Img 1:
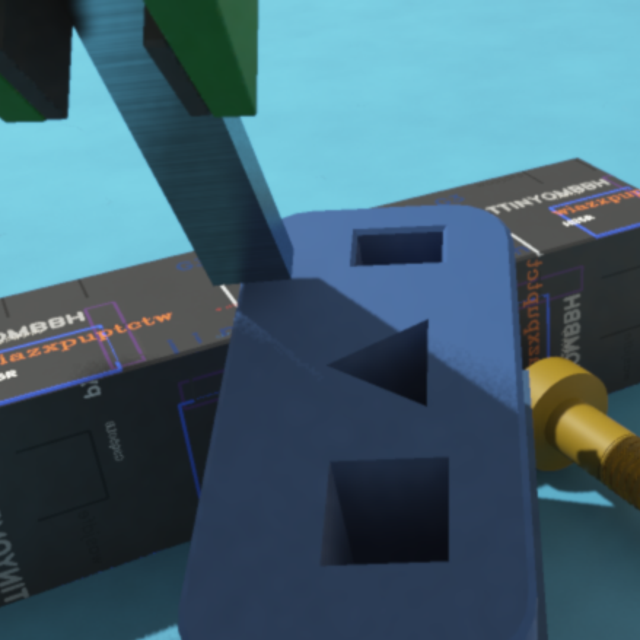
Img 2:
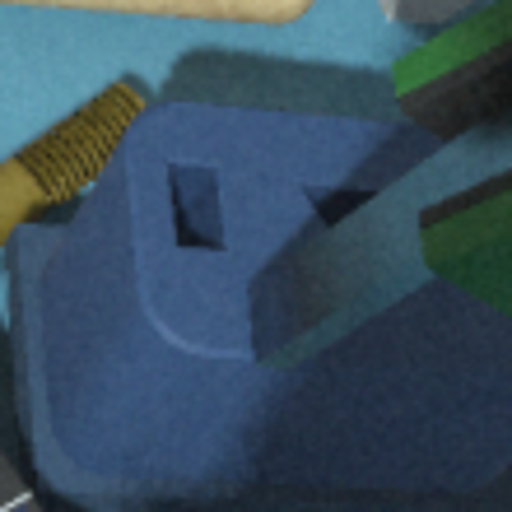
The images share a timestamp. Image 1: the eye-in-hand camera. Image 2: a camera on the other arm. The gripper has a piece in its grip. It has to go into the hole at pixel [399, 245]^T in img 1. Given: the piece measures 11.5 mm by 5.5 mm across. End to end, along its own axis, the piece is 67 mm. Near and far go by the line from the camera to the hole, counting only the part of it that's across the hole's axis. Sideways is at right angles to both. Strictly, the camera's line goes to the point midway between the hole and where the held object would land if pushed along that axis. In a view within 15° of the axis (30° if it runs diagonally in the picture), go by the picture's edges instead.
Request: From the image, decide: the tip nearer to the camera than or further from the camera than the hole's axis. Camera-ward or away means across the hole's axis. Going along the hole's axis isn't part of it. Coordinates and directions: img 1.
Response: Nearer
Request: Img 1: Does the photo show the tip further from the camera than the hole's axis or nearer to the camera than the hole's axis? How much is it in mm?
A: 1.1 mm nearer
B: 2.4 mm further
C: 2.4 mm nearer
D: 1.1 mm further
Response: C
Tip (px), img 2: [266, 330]
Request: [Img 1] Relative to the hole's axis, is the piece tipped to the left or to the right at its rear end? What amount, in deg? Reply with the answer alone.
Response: 6 deg left
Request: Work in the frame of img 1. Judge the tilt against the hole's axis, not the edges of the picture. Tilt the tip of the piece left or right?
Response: Left
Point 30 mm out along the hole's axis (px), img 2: [279, 87]
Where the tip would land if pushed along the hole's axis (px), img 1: [258, 282]
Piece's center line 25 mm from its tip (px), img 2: [372, 258]
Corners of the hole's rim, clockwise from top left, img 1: [357, 231], [442, 228], [442, 259], [354, 263]
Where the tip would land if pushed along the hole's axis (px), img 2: [259, 338]
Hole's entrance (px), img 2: [198, 203]
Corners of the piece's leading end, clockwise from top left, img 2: [246, 288], [279, 294], [286, 371], [252, 366]
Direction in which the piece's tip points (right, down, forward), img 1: [0.11, 0.53, 0.84]
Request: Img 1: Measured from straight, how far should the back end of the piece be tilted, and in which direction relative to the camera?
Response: 9°, away from the camera
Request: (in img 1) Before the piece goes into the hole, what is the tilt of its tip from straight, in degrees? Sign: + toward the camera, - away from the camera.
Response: -9°
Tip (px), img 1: [254, 268]
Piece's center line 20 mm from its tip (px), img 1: [210, 176]
